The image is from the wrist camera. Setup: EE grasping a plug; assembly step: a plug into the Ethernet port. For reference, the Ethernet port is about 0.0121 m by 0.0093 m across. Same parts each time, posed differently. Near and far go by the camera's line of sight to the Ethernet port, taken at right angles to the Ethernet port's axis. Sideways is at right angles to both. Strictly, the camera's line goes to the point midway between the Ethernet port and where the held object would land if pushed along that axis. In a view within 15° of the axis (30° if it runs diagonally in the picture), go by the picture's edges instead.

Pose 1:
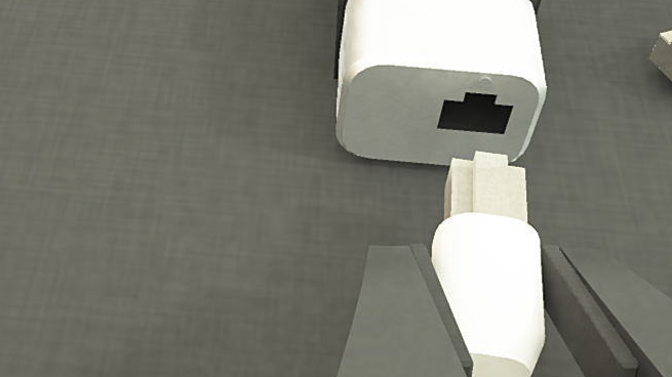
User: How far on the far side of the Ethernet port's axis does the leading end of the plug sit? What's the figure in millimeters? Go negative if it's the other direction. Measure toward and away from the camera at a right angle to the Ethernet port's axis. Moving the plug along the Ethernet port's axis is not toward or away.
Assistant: -2.1
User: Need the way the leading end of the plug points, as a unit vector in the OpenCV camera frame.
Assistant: [0.18, -0.71, 0.68]
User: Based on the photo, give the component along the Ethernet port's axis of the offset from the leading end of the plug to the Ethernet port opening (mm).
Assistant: 16.4 mm

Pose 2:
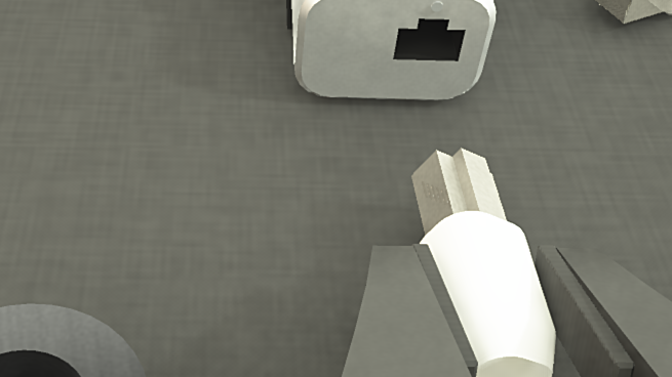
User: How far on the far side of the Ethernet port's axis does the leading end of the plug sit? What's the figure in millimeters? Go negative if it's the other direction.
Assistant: 4.4
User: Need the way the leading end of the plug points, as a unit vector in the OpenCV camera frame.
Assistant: [-0.04, -0.73, 0.68]
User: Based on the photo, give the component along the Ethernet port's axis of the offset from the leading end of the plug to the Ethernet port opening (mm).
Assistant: 28.9 mm

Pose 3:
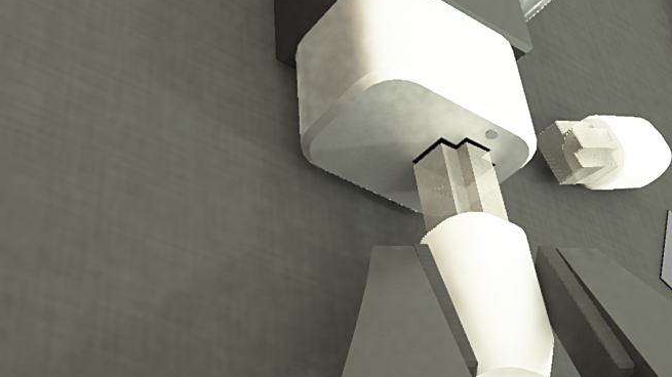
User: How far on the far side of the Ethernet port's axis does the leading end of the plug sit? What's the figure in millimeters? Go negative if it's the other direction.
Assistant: -0.1
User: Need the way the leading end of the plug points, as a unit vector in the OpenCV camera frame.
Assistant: [-0.04, -0.80, 0.60]
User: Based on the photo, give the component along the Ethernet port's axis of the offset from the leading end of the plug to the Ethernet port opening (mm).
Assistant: 0.5 mm

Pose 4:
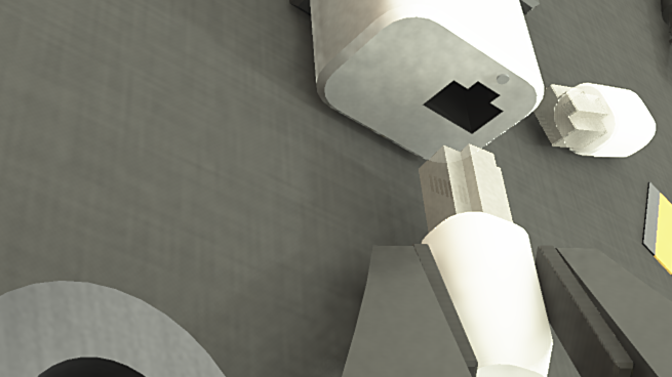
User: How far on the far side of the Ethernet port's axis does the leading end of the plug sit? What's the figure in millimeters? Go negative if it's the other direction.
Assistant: 2.8
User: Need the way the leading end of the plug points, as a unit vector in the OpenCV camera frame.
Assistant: [0.00, -0.78, 0.63]
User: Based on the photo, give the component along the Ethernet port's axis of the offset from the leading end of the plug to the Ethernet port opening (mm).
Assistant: 10.3 mm

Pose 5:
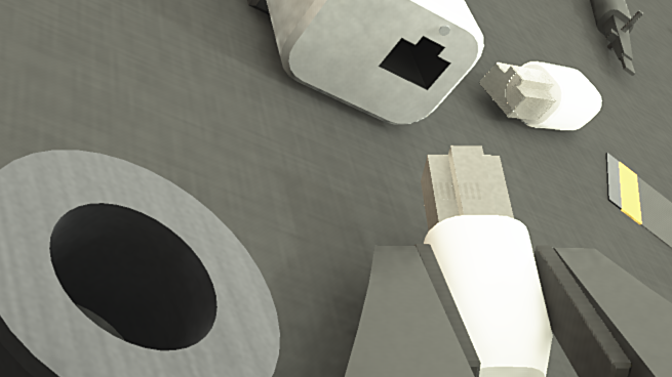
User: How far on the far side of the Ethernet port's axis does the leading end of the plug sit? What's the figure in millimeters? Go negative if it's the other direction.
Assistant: -0.1
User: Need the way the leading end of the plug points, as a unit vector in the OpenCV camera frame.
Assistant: [0.00, -0.78, 0.63]
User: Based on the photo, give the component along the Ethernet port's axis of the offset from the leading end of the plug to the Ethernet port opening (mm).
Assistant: 29.9 mm

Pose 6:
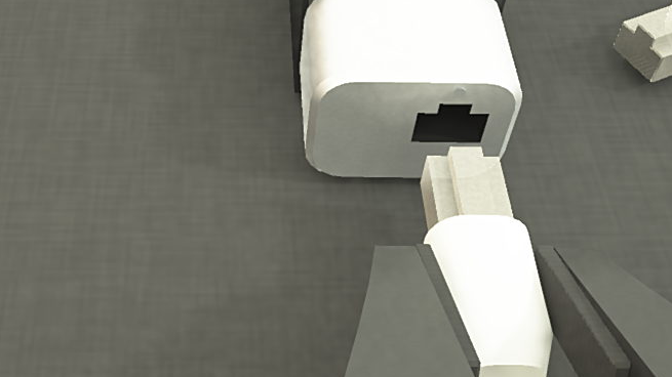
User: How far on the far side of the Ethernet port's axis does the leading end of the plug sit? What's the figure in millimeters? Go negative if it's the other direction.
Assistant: 0.1
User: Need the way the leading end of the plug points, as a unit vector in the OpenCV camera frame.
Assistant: [0.00, -0.77, 0.64]
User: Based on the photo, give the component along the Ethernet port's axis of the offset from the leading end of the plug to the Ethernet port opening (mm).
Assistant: 9.3 mm

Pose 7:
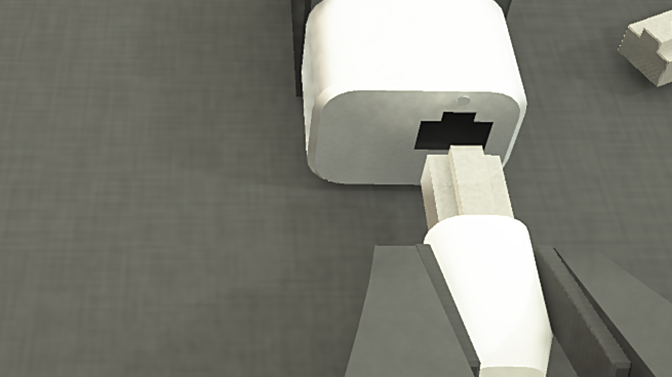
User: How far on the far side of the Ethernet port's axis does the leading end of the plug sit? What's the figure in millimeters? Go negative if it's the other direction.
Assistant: 0.0
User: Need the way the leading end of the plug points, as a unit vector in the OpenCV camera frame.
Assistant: [0.00, -0.78, 0.63]
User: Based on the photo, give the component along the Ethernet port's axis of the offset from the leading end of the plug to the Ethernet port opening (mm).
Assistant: 7.1 mm

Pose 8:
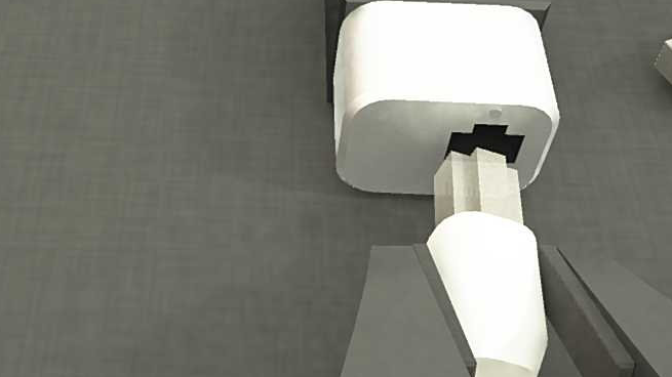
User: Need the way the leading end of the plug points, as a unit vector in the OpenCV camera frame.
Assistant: [0.12, -0.74, 0.66]
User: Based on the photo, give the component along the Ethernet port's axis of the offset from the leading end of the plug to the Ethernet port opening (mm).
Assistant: 5.4 mm
